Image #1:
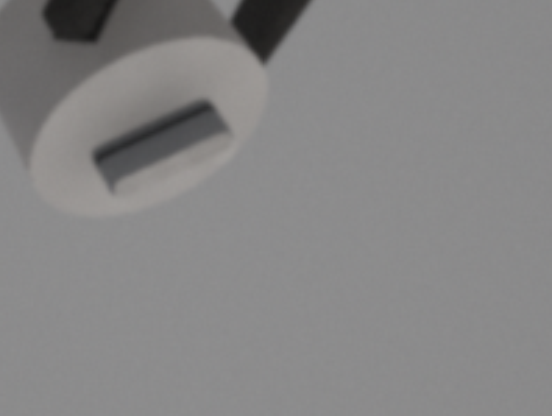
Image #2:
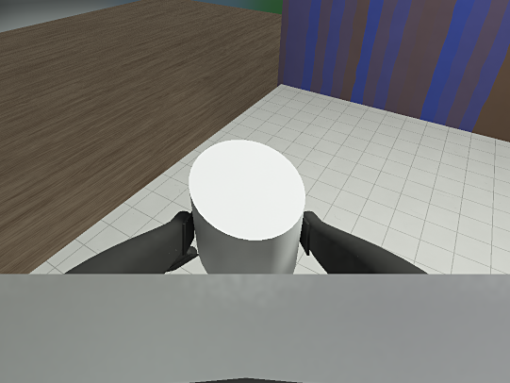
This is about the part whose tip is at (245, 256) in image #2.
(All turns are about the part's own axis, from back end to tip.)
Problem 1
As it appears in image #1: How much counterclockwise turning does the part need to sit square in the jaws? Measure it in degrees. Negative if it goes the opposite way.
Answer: +18.6

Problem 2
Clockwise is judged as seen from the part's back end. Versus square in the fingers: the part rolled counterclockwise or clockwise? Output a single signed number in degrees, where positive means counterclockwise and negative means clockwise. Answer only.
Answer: +18.6

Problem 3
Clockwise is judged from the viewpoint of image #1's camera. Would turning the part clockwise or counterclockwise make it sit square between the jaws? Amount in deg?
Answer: Counterclockwise, 18.6°

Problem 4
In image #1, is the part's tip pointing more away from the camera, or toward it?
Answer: Toward
